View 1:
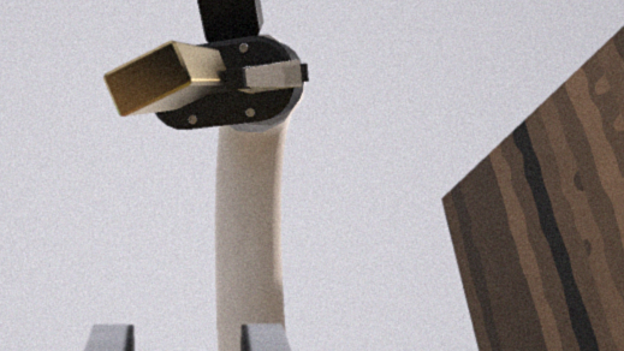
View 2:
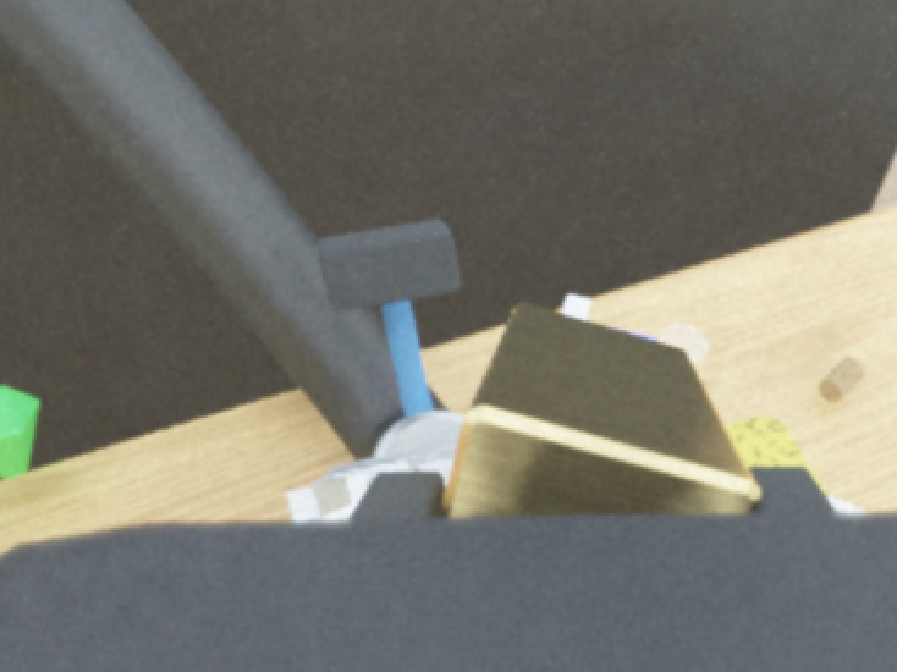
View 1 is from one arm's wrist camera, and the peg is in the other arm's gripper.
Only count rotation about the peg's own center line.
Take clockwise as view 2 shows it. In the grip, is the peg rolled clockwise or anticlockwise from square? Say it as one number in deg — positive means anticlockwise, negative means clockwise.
-17
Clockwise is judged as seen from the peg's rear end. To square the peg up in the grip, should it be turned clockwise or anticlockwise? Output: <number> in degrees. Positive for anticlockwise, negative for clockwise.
17
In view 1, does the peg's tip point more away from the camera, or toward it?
toward
